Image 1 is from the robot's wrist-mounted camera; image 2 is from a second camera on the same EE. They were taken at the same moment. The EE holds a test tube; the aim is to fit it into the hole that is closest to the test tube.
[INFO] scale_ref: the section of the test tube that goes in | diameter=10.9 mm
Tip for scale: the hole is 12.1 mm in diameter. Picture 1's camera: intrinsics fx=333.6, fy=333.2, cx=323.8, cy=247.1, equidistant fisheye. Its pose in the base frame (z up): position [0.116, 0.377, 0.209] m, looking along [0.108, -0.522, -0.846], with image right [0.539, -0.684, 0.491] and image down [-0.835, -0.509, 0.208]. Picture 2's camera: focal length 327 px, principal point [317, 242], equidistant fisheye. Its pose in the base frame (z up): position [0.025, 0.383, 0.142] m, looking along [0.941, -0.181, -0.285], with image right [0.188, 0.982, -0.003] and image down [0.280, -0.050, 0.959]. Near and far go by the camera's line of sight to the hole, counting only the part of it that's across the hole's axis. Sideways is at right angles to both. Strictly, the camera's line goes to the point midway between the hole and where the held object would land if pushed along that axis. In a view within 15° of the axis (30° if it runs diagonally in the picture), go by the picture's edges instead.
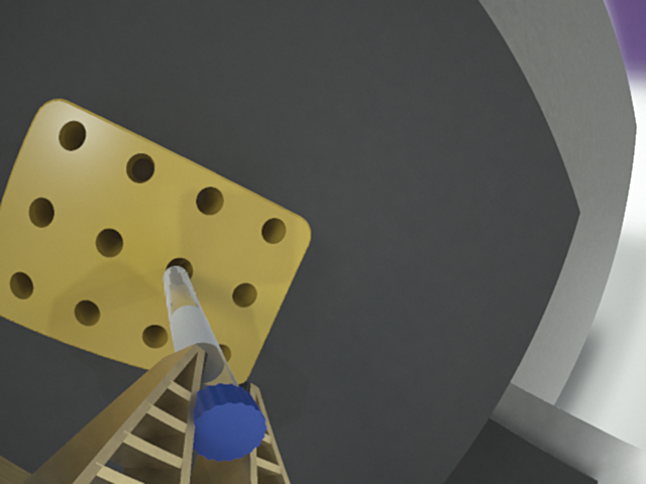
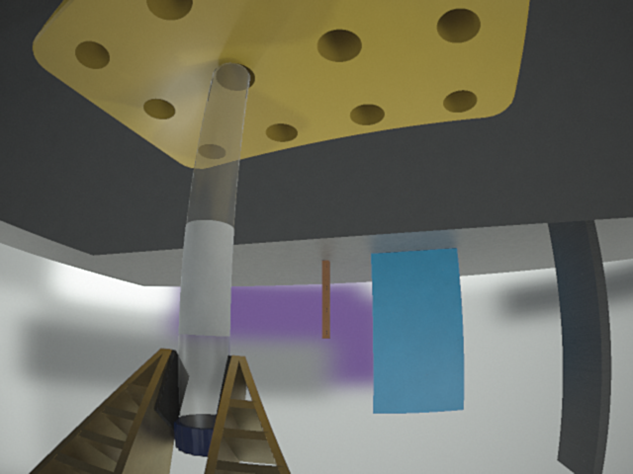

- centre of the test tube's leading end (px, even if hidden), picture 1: [175, 278]
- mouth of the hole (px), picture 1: [179, 271]
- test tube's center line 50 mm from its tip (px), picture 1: [189, 327]
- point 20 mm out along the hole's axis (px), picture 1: [184, 286]
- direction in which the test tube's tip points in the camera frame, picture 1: [-0.48, -0.19, 0.85]
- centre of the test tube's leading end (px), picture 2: [231, 74]
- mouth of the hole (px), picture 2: [235, 77]
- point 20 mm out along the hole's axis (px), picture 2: [225, 129]
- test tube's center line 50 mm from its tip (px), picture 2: [208, 240]
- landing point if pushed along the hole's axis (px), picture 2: [232, 70]
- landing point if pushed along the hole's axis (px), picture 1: [175, 277]
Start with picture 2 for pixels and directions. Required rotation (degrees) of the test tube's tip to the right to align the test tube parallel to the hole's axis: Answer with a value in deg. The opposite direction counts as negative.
1
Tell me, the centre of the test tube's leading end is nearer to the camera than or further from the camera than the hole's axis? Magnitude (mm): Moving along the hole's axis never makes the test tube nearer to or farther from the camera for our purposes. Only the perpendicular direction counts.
nearer, 2.8 mm
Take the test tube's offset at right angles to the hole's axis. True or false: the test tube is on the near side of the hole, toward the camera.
True
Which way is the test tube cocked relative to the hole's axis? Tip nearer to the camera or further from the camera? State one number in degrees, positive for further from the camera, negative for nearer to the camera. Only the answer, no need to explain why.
0
